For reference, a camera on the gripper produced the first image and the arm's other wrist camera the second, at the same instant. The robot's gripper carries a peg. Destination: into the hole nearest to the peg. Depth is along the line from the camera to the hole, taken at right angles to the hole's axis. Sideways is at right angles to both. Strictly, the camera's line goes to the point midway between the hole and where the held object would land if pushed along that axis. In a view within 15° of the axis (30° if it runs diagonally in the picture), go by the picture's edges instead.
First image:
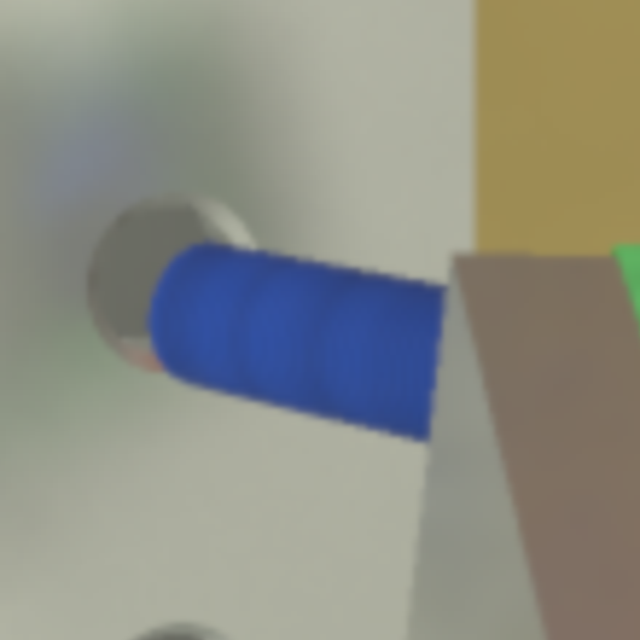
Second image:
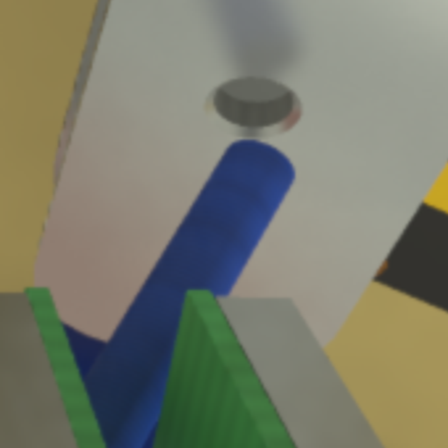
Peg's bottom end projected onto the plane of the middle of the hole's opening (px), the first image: (153, 283)
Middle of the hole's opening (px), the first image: (174, 282)
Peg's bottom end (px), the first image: (206, 314)
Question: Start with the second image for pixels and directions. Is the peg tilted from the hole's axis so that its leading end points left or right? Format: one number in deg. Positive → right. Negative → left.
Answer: 19
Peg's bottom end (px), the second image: (259, 165)
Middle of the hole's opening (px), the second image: (252, 108)
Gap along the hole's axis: 7.7 mm
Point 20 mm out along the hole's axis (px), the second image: (239, 259)
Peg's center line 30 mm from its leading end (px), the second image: (130, 383)
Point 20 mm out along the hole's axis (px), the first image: (325, 368)
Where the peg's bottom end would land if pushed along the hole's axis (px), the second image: (263, 110)
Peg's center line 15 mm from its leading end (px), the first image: (416, 359)
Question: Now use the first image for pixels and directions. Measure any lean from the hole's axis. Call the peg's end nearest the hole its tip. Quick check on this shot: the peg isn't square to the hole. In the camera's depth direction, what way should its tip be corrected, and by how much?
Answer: Away from the camera, 15°
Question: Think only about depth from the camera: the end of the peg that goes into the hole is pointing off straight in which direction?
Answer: Toward the camera
